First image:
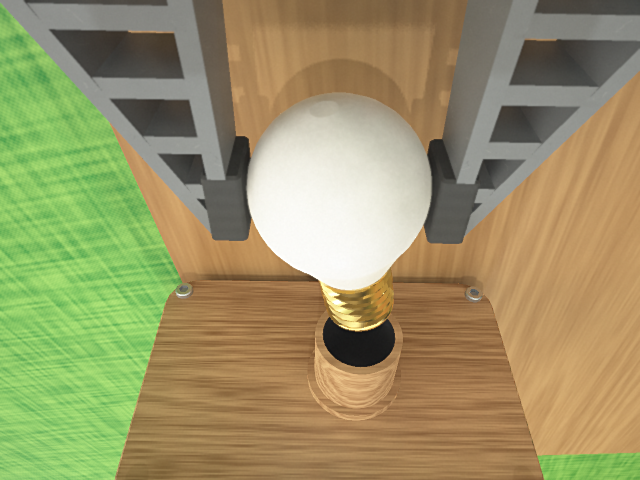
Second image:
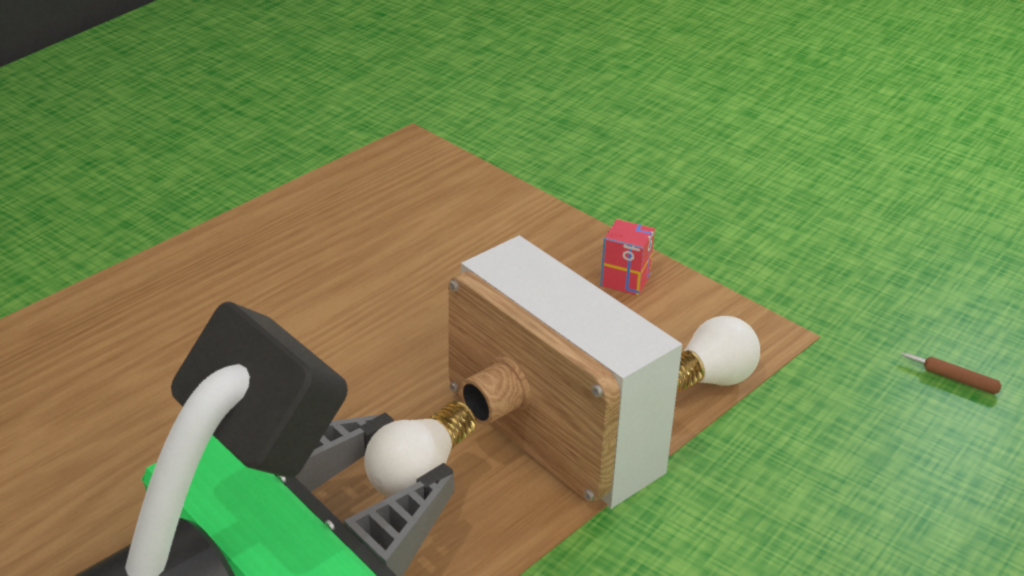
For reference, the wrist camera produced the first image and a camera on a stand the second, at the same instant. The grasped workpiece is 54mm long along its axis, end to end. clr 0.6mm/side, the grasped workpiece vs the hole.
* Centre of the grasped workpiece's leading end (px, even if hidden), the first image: (360, 303)
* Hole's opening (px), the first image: (358, 334)
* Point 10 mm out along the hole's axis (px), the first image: (361, 311)
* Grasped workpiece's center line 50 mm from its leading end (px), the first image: (328, 131)
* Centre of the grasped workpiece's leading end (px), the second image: (462, 416)
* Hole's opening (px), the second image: (476, 402)
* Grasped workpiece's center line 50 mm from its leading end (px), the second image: (384, 476)
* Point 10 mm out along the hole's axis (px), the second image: (458, 411)
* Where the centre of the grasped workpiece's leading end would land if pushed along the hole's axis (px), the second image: (476, 408)
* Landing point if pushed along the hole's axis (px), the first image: (357, 322)
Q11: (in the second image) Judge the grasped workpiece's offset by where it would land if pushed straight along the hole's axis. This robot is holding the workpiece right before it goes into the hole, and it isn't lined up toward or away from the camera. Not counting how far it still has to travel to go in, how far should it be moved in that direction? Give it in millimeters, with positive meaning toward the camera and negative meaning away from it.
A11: +2.8 mm
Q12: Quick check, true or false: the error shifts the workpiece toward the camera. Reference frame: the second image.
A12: False
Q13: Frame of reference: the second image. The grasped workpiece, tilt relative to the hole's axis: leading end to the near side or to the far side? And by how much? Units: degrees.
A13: Far side, 7.7 degrees
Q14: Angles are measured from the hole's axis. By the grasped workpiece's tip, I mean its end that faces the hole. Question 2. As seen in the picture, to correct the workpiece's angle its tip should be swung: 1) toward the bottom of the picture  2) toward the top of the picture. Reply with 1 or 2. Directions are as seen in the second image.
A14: 1
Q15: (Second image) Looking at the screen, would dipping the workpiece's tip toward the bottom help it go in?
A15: Yes
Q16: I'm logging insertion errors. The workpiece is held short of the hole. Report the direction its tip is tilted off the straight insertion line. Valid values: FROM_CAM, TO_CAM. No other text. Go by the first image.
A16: FROM_CAM
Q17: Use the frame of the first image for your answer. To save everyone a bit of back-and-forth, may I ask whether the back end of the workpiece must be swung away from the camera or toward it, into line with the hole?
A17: Away
